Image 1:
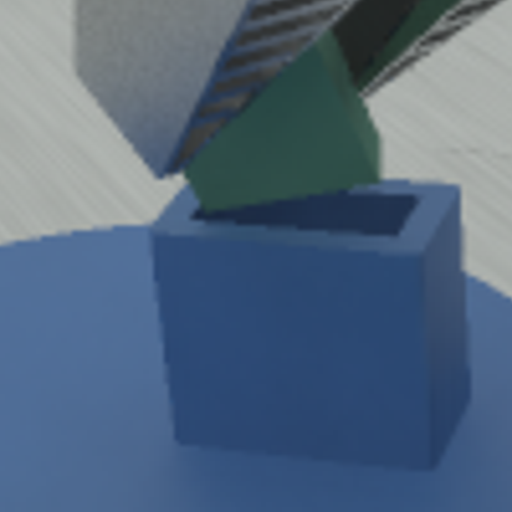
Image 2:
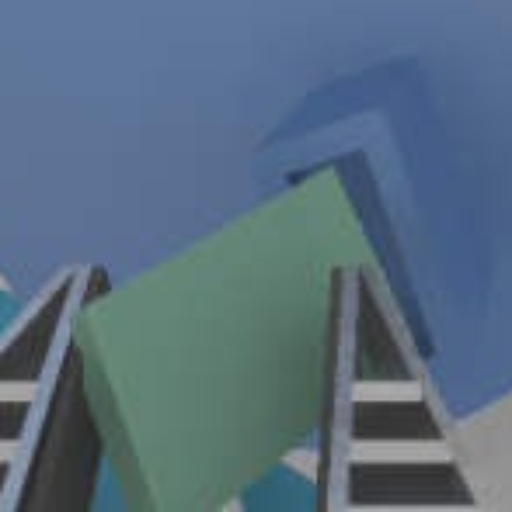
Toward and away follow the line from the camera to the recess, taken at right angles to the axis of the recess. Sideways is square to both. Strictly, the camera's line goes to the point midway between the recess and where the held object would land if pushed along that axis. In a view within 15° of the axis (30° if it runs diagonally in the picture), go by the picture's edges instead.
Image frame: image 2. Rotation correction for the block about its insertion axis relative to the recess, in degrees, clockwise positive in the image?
+12.3
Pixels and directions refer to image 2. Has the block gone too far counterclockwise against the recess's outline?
Yes
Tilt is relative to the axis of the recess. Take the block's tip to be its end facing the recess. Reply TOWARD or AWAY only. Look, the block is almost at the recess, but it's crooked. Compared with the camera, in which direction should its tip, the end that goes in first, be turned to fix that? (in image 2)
AWAY
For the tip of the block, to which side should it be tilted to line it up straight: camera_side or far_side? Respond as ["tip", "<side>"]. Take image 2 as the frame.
["tip", "far_side"]
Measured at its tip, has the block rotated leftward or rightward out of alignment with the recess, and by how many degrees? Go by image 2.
Rightward, 24.1°
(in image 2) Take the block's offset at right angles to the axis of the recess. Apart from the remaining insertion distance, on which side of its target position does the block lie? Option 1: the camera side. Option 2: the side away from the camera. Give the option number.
1
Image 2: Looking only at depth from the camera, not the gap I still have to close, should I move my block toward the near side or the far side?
Toward the far side.
